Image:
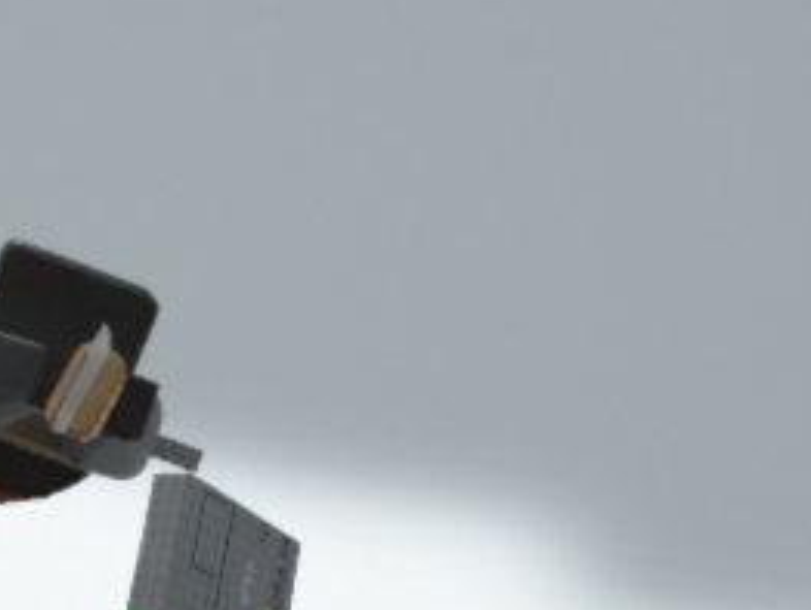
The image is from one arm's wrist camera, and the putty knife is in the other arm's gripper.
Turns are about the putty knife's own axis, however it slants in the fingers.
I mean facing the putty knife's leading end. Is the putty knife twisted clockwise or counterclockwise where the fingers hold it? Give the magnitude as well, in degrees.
8° clockwise
